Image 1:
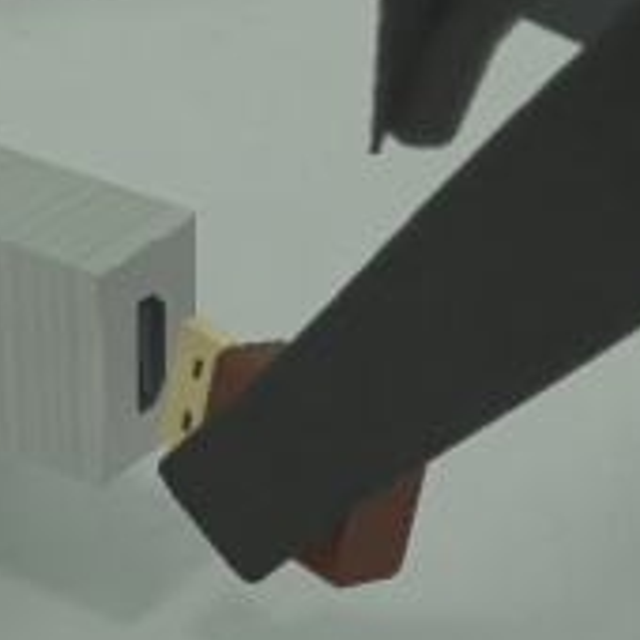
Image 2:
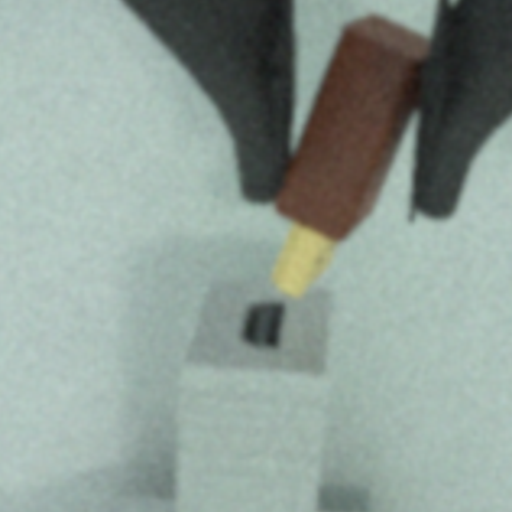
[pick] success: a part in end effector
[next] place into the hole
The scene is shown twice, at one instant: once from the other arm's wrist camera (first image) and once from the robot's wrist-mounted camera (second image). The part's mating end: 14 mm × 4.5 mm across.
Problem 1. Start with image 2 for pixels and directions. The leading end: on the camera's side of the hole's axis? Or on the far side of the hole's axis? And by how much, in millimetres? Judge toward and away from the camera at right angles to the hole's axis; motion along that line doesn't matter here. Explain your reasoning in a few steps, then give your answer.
Image 2: leading end at [297, 275], hole at [263, 323]
Image 1: leading end at [184, 376], hole at [151, 351]
Let g be the gap along the axis, d the offset away from image 2's camera, and s the offset to the right in image 2
s ≈ 4.1 mm
In image 2 it looks 6.2 mm out along the axis: 0.91 g + 0.41 d - 0.01 s = 6.2
In image 1 it looks 1.2 mm across the axis (down is positive): 0.77 d + 0.64 s = 1.2
Solving: g = 7.7 mm, d = -1.8 mm
Answer: camera's side, 1.8 mm
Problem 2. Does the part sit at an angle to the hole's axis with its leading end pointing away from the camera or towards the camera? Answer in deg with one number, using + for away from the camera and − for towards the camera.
1
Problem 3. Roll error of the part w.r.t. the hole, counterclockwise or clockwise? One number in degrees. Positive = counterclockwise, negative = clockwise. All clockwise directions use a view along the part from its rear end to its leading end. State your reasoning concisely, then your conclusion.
Across its leading end, its midline runs from [281, 268] to [313, 283]
Matched to the hole, that would run from [281, 269] to [314, 281]
So it's rolled about 14° clockwise
Answer: -14
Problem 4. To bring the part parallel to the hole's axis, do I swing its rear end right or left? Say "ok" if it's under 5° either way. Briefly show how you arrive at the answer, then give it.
Leading end at [297, 275]
30 mm back along its center line: [387, 53]
If it were straight, that would be at [314, 35]
The difference has a component of 74.2 px right
At about 8.57 px/mm, that's 74.2 / 8.57 = 8.7 mm
Its rear end leans asin(8.7 / 30) = 17° that way, so its leading end points left
Answer: left
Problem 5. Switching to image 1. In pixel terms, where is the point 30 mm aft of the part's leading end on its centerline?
[367, 502]
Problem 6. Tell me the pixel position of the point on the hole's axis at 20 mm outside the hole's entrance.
[301, 408]
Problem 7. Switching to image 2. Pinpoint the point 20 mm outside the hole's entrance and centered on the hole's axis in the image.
[271, 175]
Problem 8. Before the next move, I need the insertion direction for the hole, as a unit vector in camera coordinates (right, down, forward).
[-0.08, 0.90, 0.43]
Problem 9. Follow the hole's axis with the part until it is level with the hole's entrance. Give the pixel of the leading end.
[293, 331]
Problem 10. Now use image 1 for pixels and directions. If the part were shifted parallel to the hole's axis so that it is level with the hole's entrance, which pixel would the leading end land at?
[128, 354]
